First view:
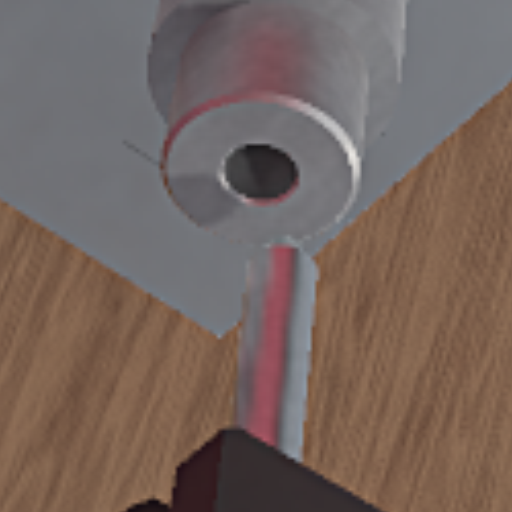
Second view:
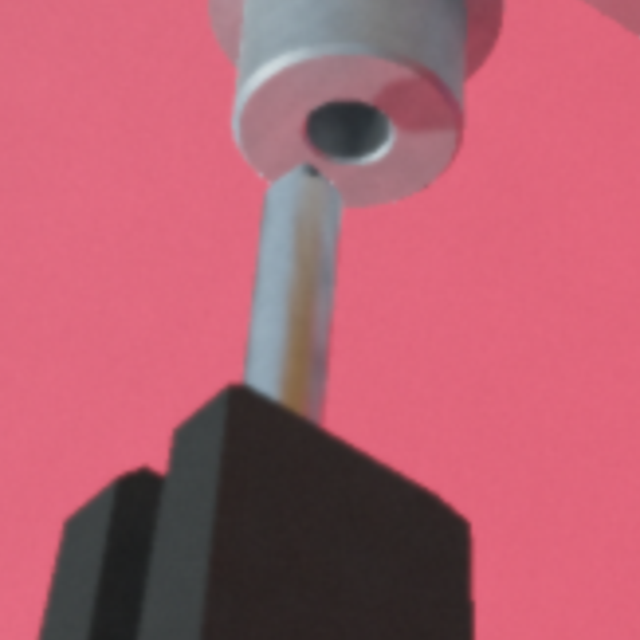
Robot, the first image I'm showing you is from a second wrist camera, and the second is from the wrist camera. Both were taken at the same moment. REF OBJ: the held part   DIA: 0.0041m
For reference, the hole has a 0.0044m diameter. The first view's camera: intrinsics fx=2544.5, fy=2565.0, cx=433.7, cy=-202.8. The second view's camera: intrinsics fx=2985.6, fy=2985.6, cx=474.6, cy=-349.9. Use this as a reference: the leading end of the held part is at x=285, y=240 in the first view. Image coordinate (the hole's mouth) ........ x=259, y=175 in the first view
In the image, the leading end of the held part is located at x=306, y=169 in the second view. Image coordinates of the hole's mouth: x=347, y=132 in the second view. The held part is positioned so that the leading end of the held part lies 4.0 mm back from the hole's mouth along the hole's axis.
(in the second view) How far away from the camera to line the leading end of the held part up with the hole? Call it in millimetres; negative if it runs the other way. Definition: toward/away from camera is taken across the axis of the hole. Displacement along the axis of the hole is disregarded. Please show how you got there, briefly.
The second view: tip at x=306, y=169, hole at x=347, y=132
The first view: tip at x=285, y=240, hole at x=259, y=175
Let g be the gap along the axis, d the offset away from the second view's camera, and s the offset to the right in the second view
s ≈ -2.0 mm
In the second view it looks 2.0 mm out along the axis: 0.72 g + 0.7 d + 0.01 s = 2.0
In the first view it looks 3.6 mm out along the axis: 0.66 g - 0.75 d + 0.05 s = 3.6
Solving: g = 4.1 mm, d = -1.3 mm
Answer: 1.3
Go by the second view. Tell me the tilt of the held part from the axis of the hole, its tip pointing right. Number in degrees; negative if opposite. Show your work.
Tip at x=306, y=169
10 mm back along its center line: x=291, y=318
If it were straight, that would be at x=294, y=323
The difference has a component of 3.3 px left
At about 20.9 px/mm, that's 3.3 / 20.9 = 0.2 mm
Its back end leans asin(0.2 / 10) = 1° that way, so its tip points right
Answer: 1
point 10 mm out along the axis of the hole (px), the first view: x=242, y=292
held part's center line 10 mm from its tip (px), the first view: x=272, y=368
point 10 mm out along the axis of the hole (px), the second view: x=338, y=279
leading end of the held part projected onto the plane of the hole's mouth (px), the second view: x=310, y=112
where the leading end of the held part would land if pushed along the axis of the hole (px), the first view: x=291, y=194
